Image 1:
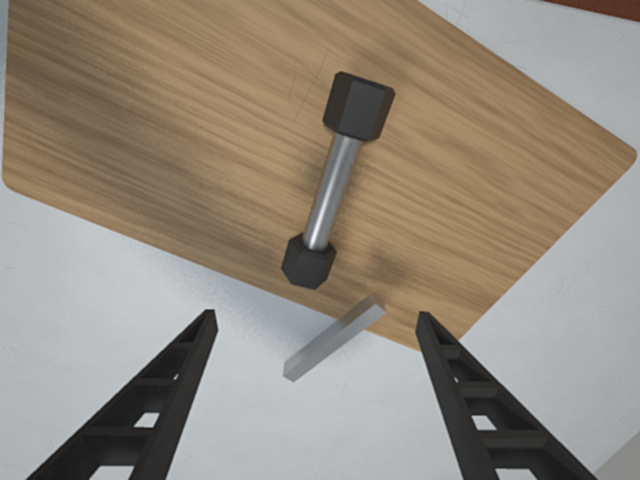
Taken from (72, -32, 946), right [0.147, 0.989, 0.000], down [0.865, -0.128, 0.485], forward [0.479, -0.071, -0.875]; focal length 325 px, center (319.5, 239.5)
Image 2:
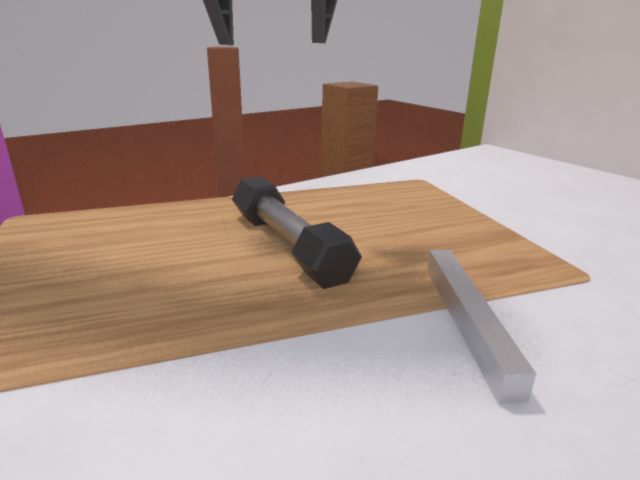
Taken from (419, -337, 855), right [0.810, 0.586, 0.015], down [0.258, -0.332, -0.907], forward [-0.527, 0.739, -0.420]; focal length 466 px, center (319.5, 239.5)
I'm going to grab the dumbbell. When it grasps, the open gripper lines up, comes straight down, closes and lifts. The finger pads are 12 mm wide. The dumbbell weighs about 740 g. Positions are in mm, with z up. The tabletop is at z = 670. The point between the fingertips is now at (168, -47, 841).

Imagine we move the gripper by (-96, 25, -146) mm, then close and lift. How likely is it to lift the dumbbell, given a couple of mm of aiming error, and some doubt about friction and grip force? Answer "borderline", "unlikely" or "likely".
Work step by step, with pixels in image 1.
Open fingertips: (270, 57) and (397, 59)
Their height above the table: 25 mm
Way in: clear.
Between the pads: nothing. They close 2 mm to the side of it.
Answer: unlikely

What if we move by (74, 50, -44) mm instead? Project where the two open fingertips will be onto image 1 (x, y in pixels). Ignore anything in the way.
(344, 349) and (477, 351)

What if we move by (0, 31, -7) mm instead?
(290, 300) and (484, 302)

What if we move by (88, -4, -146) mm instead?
(282, 282) and (373, 283)

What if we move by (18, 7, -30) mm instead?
(254, 304) and (415, 306)
